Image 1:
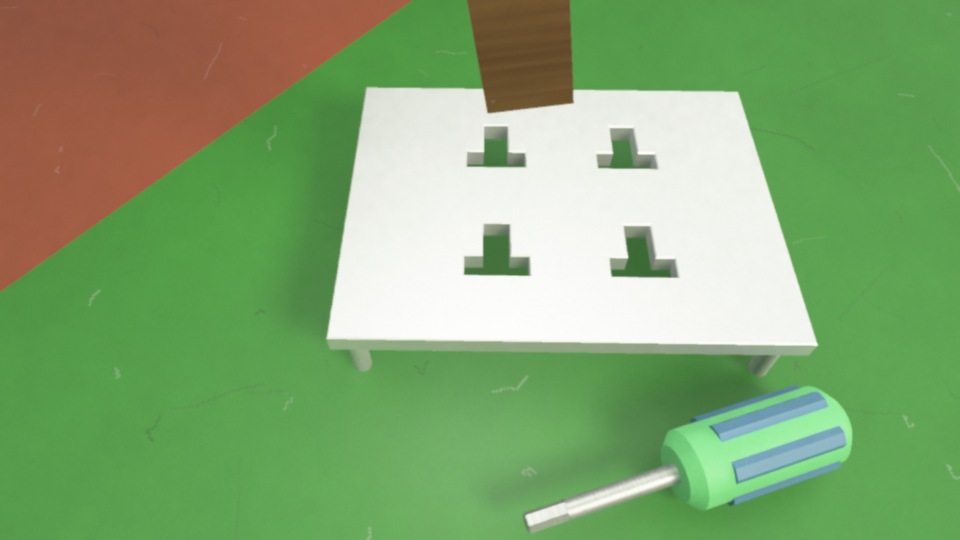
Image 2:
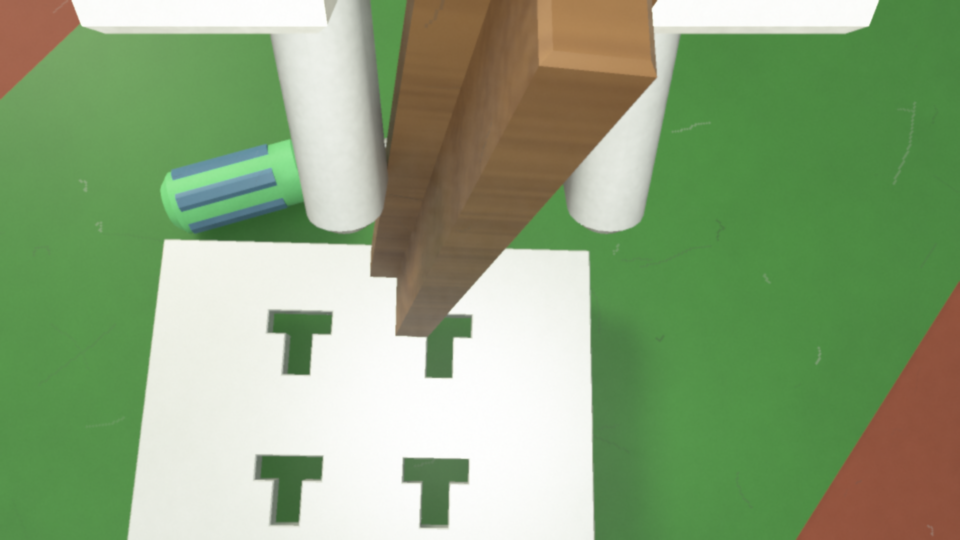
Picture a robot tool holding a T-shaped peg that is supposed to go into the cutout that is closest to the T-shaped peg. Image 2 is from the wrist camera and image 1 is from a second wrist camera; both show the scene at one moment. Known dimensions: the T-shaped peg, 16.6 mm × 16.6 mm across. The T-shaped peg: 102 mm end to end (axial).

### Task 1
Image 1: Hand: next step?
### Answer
Swing the T-shaped peg's tail end 9° right, pivoting on its tip. Shift the T-shaped peg 4.7 mm left and 3.2 mm farther from the camera. Then guide it straight in.
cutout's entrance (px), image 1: (496, 248)
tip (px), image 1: (528, 81)
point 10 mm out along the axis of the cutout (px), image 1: (497, 225)
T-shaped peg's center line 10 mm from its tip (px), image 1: (523, 40)
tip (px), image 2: (411, 294)
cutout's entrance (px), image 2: (439, 345)
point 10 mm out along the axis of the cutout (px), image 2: (439, 341)
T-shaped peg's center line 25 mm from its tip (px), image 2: (426, 265)
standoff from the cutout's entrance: 60.2 mm
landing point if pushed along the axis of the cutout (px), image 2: (424, 333)
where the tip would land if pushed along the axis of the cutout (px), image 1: (513, 258)
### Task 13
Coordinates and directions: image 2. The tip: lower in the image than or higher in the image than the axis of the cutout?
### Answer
higher
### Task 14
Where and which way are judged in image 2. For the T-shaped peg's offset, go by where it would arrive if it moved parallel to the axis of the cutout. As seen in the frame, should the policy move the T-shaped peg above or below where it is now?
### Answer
Below
